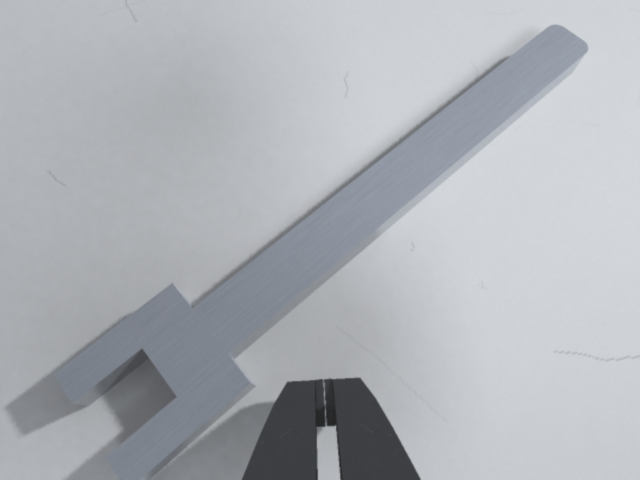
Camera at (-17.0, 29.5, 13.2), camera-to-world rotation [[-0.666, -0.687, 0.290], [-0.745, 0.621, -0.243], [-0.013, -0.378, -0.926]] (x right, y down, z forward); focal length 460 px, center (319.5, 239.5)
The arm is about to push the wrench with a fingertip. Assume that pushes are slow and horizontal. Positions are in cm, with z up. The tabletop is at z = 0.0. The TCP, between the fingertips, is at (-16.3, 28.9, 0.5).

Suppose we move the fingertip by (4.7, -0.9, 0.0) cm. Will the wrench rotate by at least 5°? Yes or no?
Yes
